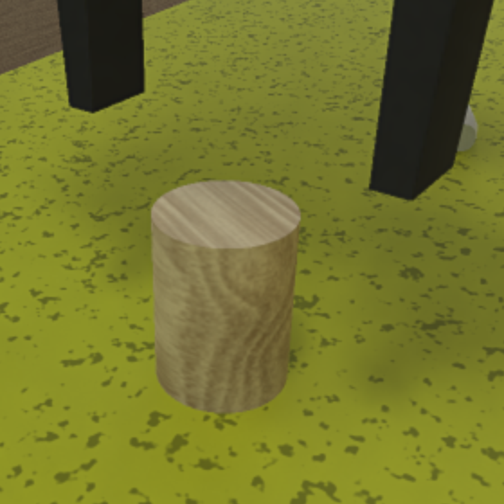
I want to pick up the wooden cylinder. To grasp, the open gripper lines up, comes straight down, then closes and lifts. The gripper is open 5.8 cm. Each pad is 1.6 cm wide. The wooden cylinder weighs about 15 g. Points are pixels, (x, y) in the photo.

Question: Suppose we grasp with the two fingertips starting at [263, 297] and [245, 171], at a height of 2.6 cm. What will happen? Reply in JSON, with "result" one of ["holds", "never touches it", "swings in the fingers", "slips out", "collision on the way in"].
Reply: {"result": "collision on the way in"}
